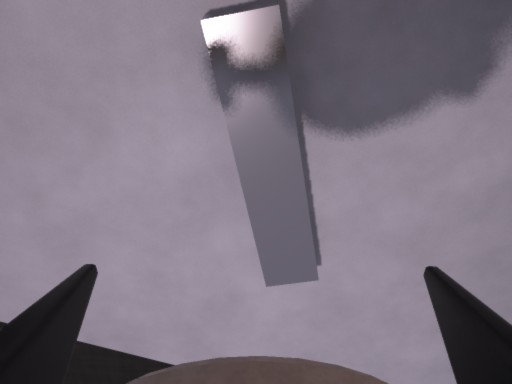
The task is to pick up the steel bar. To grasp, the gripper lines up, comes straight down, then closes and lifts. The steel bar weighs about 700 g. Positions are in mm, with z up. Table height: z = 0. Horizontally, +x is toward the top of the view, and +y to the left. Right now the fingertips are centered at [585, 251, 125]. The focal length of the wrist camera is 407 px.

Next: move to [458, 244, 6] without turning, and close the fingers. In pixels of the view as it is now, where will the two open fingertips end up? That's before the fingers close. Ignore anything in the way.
[200, 282] and [337, 283]

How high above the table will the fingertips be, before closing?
6 mm

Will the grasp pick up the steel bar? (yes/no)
no

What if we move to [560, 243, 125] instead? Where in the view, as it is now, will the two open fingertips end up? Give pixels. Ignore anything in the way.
[137, 324] and [432, 327]

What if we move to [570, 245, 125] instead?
[126, 304] and [432, 307]

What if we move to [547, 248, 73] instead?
[160, 249] and [374, 251]

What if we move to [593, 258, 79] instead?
[115, 169] and [370, 170]

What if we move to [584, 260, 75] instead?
[117, 184] and [360, 185]

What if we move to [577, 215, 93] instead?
[225, 225] and [487, 226]

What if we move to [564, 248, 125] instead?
[118, 316] and [417, 318]

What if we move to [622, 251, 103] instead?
[95, 126] and [427, 126]
